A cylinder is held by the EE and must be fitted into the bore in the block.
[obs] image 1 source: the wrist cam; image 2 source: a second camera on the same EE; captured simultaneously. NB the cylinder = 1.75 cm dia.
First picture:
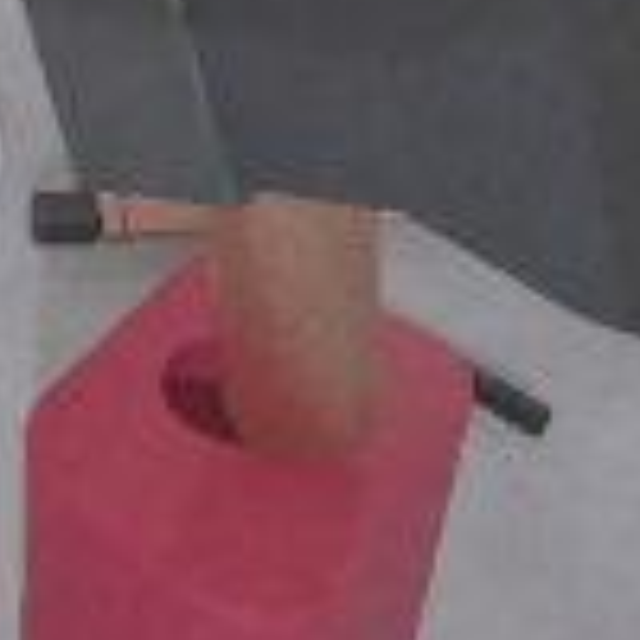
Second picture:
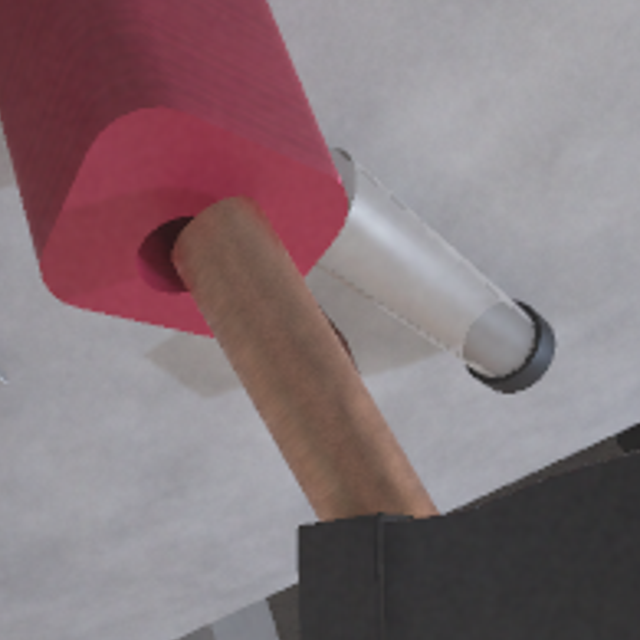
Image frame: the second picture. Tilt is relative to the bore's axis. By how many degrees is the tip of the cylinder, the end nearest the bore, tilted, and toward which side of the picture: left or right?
11° to the left
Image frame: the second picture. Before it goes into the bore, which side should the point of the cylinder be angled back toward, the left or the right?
It should be angled back toward the right.
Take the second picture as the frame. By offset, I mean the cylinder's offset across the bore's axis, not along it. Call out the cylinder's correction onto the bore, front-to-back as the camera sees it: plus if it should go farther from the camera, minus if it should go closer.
+6.1 mm
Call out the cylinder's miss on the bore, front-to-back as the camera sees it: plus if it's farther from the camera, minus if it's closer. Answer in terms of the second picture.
-6.1 mm
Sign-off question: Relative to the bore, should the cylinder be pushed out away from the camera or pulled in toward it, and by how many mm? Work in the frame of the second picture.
Out away from the camera, 6.1 mm
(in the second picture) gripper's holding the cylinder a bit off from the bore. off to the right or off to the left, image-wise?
to the right
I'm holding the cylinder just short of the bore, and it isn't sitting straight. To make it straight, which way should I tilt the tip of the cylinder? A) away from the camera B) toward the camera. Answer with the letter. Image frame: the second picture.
A
